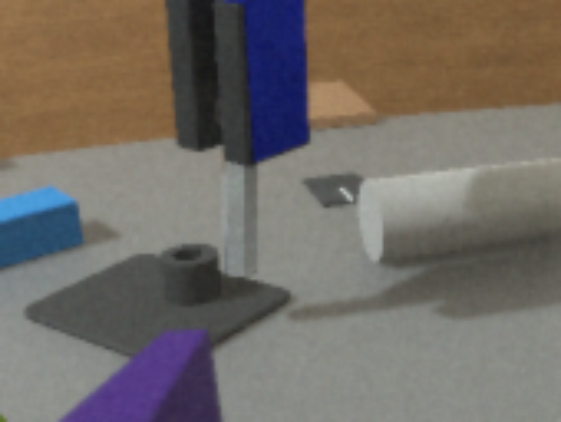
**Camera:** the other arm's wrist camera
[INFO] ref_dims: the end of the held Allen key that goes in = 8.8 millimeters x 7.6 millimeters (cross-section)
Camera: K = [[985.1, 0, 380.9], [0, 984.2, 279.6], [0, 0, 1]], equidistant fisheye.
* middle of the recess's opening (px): (188, 254)
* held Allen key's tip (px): (240, 272)
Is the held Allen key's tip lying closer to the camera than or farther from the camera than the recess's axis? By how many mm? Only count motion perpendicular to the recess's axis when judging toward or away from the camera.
Hard to tell from this view: somewhere between 19.0 mm closer and 9.0 mm closer. A closer look or another angle would help.
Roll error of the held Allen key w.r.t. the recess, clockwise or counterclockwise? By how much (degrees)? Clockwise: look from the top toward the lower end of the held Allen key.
Unclear from this view: somewhere between 45.0 degrees clockwise and 1.0 degrees clockwise. A closer look or another angle would help.
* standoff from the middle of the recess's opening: 0.5 mm
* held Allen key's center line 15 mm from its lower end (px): (240, 216)
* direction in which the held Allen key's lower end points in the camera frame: [-0.05, 0.90, 0.44]
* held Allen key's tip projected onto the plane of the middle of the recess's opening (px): (240, 273)
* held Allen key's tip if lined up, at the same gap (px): (188, 252)
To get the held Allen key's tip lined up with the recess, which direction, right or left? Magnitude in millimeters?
13.0 mm left
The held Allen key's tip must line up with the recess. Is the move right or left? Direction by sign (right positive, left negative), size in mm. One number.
-13.0
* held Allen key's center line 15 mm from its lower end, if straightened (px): (236, 215)
